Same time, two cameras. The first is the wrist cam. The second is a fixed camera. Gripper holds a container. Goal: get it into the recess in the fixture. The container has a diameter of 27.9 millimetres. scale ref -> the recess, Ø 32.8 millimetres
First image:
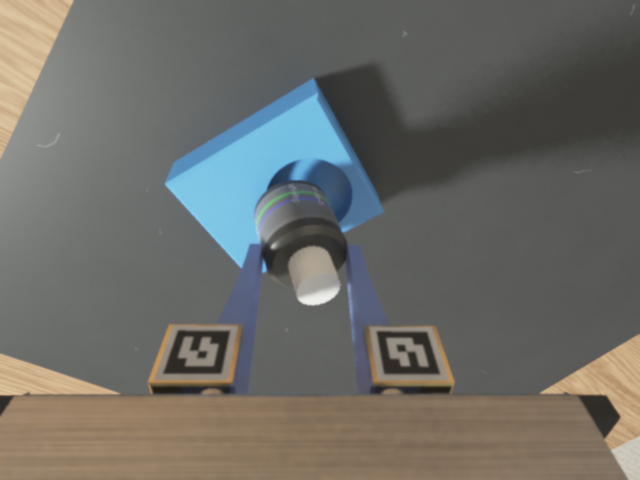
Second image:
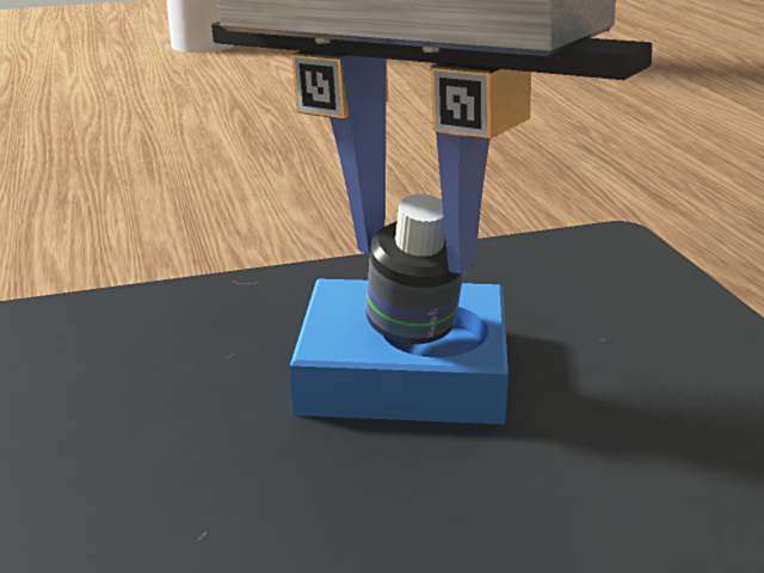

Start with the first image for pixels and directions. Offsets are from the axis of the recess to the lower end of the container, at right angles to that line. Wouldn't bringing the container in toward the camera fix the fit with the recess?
Yes
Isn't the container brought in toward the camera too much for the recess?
No
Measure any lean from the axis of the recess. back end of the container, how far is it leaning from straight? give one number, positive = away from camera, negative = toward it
+7°
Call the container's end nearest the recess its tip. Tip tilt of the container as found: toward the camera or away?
As found, the tip is tilted 7° toward the camera.
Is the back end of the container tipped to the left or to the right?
right
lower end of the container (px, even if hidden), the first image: [290, 208]
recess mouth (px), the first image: [309, 198]
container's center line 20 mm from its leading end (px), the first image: [302, 243]
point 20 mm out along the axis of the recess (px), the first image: [313, 228]
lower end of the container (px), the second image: [410, 318]
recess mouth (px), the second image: [434, 329]
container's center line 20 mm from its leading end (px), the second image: [416, 267]
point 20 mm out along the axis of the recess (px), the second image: [435, 270]
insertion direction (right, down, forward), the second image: [0.01, 0.89, 0.46]
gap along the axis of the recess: 2.5 mm
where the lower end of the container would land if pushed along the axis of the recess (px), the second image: [410, 325]
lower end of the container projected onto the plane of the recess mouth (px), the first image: [290, 204]
